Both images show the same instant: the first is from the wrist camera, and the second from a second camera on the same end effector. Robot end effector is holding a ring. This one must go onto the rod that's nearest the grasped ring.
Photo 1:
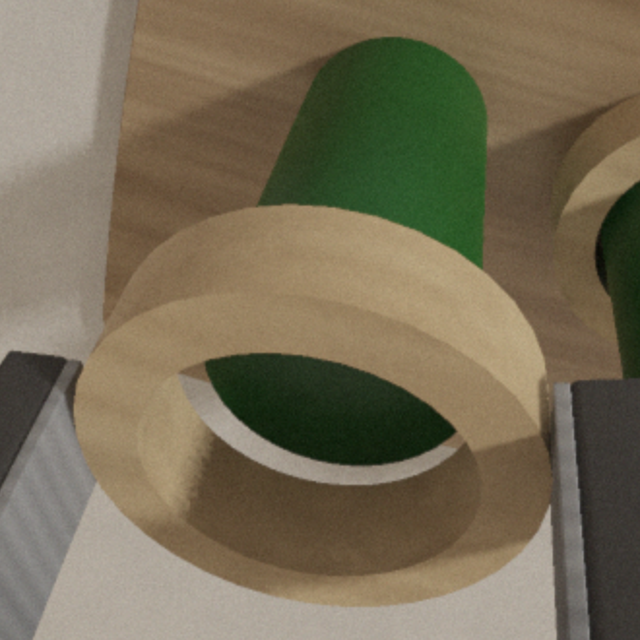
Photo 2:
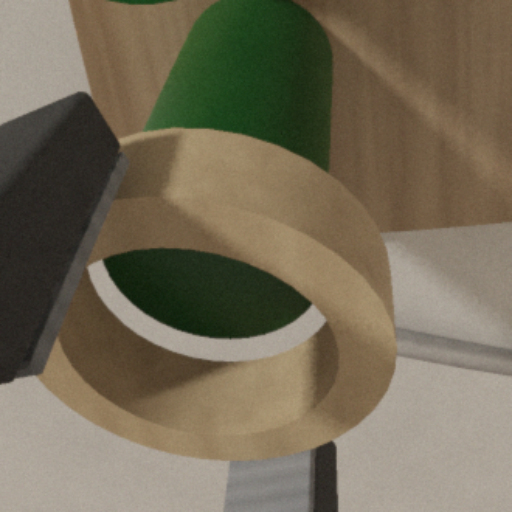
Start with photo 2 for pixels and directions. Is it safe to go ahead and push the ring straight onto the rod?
Yes. It's lined up and straight, so guide it straight on.
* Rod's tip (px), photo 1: [338, 375]
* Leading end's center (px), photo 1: [326, 385]
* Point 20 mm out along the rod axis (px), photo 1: [294, 587]
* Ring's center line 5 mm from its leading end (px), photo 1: [315, 432]
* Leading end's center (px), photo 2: [210, 278]
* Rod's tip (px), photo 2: [210, 263]
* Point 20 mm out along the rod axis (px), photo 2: [172, 436]
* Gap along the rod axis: 1 mm
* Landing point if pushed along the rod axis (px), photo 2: [212, 268]
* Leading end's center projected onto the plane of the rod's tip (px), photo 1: [328, 373]
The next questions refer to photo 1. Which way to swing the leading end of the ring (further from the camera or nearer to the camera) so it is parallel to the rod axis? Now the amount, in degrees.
0°
